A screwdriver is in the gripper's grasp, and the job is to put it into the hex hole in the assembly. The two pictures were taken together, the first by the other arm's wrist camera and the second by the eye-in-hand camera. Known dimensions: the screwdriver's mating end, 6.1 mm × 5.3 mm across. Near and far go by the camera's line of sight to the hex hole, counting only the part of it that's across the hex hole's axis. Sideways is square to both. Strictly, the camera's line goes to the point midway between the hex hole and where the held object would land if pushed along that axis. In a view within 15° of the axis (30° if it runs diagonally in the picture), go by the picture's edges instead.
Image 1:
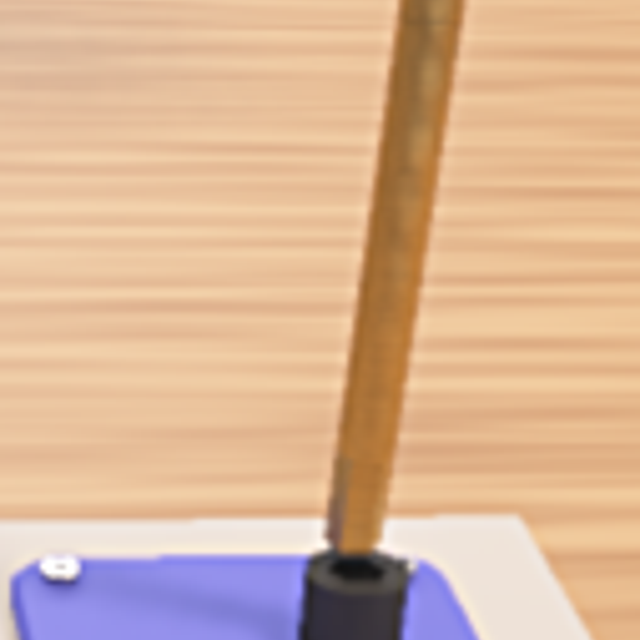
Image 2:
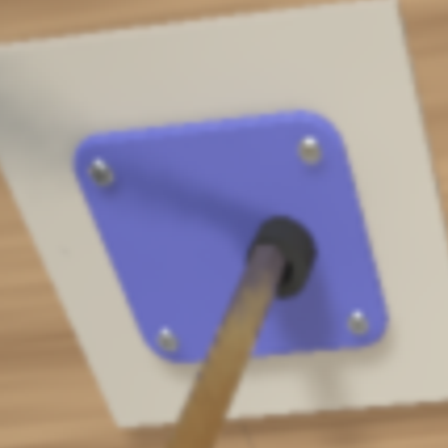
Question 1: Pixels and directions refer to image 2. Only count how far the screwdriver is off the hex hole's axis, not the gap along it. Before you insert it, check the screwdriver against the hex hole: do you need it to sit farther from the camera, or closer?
Farther
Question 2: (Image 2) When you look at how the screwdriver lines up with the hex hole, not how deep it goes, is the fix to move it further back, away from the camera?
Yes
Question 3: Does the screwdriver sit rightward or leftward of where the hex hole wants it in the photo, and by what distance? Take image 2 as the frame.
Leftward, 2 mm
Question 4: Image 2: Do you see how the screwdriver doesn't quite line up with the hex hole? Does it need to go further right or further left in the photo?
It needs to go further right.
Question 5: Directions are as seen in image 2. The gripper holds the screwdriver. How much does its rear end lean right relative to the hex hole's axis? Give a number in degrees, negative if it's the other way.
1
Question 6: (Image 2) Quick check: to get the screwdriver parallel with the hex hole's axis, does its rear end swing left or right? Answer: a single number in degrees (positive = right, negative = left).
-1
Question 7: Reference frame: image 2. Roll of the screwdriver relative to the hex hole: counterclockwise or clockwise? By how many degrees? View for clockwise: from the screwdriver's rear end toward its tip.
Unclear from this view: somewhere between 18 degrees clockwise and 14 degrees counterclockwise. A closer look or another angle would help.
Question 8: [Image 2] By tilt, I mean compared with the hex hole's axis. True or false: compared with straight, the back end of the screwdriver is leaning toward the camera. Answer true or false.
true
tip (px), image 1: x=351, y=544
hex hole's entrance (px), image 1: x=357, y=570
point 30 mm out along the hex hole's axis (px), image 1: x=389, y=282
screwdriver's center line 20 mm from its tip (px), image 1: x=380, y=353
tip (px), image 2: x=268, y=259
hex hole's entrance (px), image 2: x=276, y=269
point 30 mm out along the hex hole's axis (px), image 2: x=236, y=361
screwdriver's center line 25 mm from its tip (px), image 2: x=240, y=327
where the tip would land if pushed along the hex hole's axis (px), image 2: x=270, y=254
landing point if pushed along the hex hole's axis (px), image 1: x=350, y=558
